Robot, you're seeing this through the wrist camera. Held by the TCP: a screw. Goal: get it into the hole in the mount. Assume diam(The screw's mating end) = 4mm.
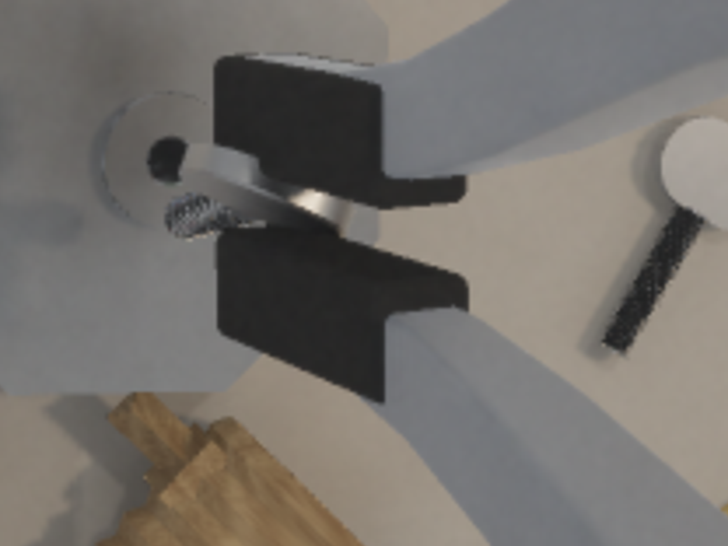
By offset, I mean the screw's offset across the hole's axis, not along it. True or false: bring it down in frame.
False
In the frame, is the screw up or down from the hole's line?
It's down from the line in the frame.
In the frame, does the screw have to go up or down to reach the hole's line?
It has to go up in the frame.
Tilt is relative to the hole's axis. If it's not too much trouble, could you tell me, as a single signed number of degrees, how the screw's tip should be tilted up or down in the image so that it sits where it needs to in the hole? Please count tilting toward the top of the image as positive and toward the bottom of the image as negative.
+14°
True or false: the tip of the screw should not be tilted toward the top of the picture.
False
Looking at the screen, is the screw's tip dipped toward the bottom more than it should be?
Yes
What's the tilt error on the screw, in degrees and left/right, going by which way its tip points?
5° left
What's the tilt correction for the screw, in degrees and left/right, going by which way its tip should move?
5° right
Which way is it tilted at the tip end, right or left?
left
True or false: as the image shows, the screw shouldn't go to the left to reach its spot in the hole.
True
